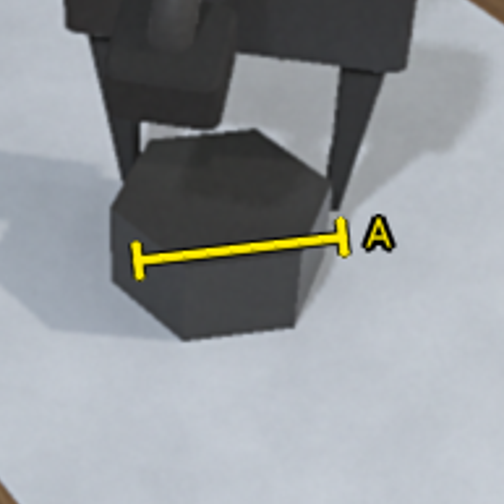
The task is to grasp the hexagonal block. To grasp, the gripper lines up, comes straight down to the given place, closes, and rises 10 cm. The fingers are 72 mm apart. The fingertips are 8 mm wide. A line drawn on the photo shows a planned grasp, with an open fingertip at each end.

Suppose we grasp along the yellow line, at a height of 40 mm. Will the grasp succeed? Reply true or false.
false
